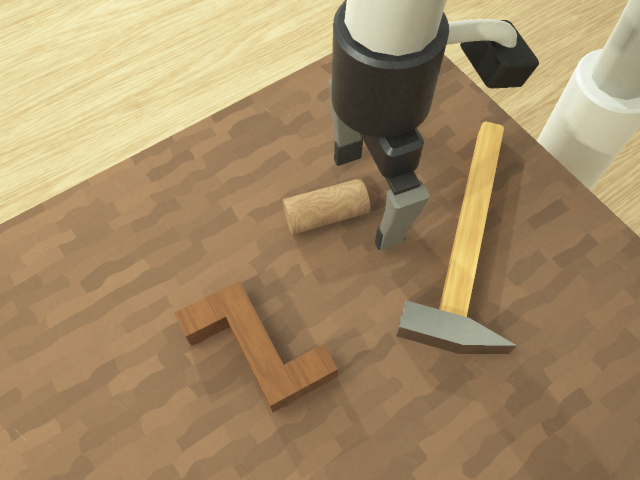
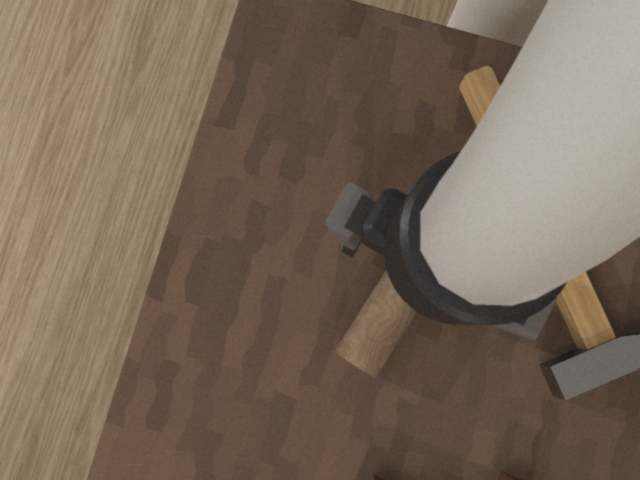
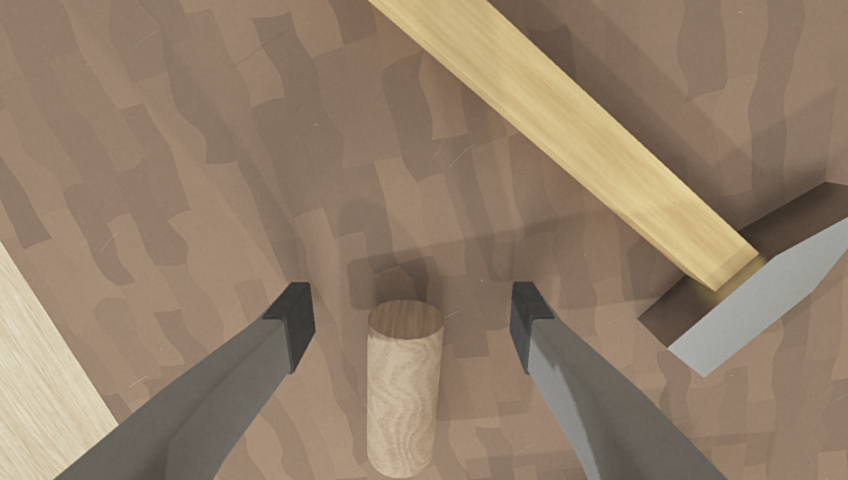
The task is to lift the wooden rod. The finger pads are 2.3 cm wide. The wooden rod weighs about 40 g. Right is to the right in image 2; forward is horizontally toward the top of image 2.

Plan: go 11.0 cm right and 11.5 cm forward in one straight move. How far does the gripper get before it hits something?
About 4.9 cm
